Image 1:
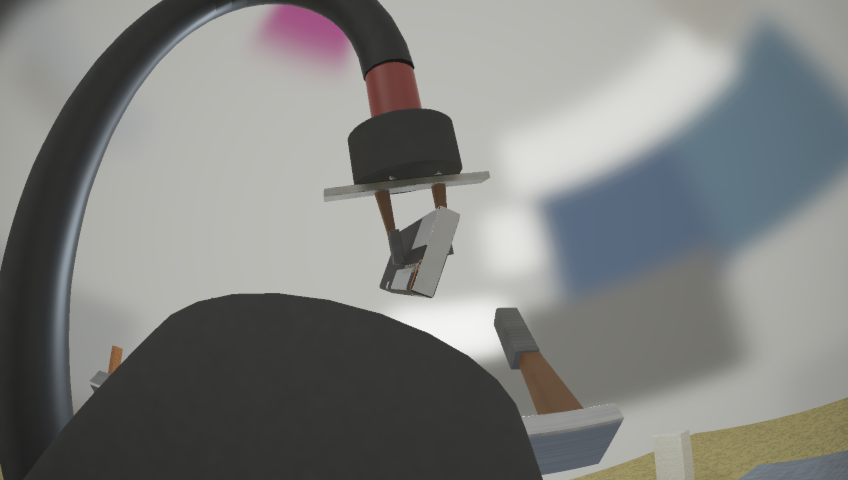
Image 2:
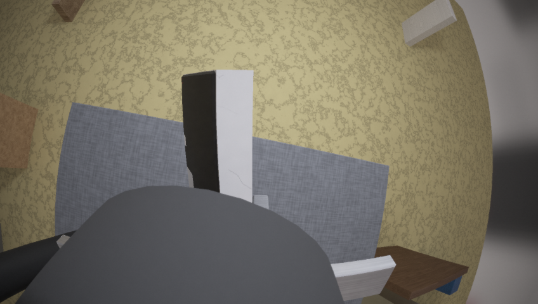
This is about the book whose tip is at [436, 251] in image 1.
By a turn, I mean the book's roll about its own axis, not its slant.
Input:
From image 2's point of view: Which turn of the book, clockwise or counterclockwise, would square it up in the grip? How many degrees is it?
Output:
clockwise, 31°
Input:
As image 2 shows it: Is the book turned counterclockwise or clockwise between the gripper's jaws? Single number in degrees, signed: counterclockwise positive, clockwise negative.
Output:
31
